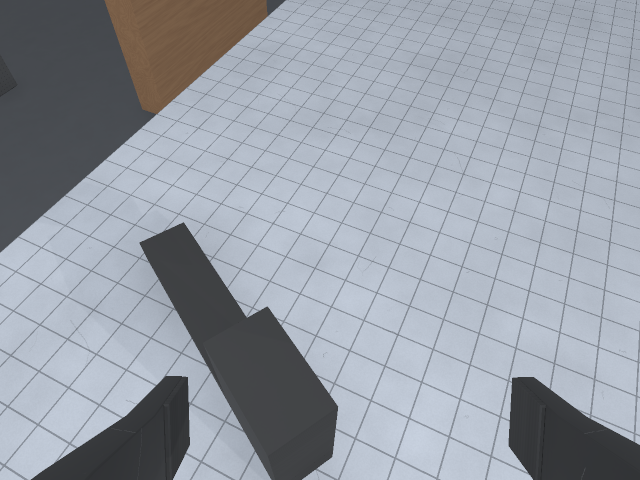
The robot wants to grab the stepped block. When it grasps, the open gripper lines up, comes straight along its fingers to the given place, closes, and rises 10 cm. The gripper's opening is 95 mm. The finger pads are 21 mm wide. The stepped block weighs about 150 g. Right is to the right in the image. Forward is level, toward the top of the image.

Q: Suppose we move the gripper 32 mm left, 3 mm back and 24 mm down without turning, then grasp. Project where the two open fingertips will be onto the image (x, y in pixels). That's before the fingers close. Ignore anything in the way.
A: [106, 442] and [391, 442]

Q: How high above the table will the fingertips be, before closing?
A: 80 mm

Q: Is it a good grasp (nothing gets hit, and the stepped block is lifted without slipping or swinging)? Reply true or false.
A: false
